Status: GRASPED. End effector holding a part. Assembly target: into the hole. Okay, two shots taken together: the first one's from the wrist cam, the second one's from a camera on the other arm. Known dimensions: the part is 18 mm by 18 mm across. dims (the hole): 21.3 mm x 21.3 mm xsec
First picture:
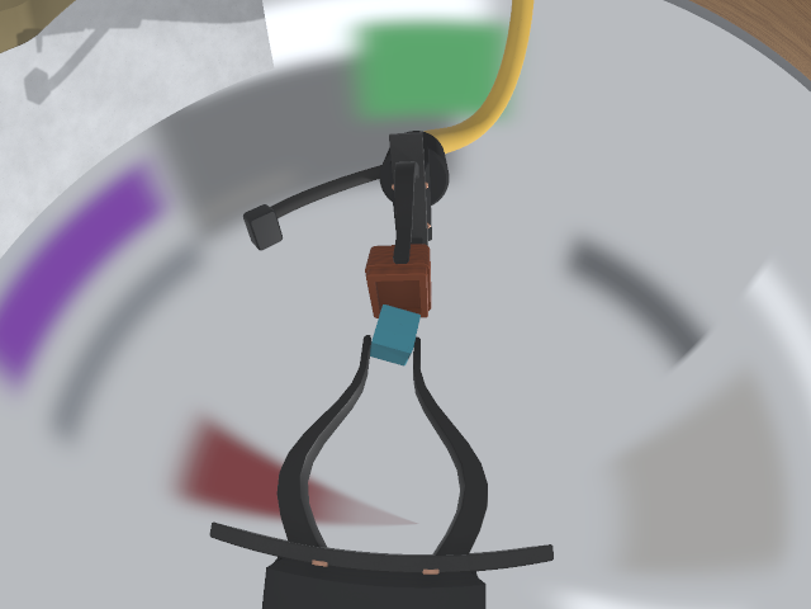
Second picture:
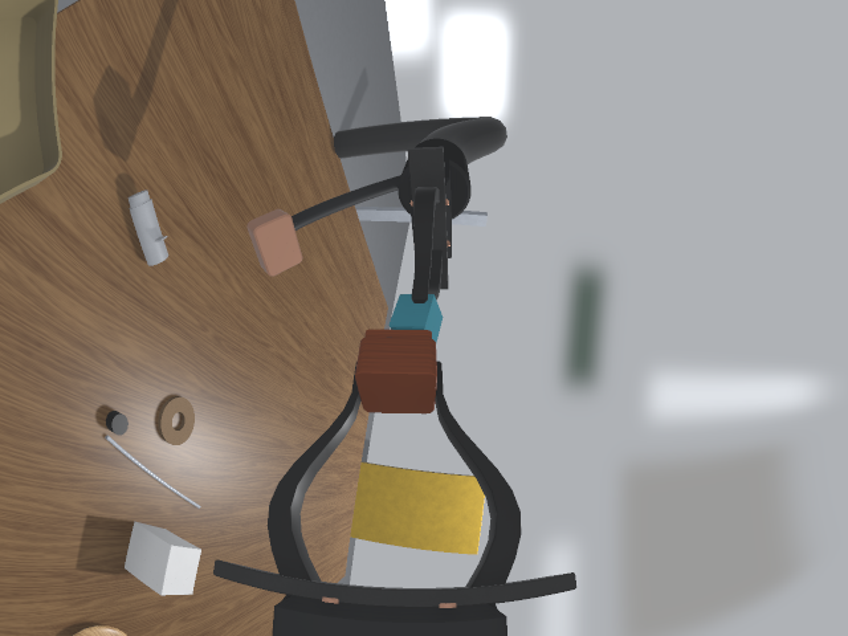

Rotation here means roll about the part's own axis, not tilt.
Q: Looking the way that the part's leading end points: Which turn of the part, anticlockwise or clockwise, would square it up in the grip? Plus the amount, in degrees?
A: 10 deg anticlockwise

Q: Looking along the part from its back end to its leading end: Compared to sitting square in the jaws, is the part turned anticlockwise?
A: no

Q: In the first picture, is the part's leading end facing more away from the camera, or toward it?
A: away

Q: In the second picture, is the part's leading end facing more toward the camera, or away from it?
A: toward
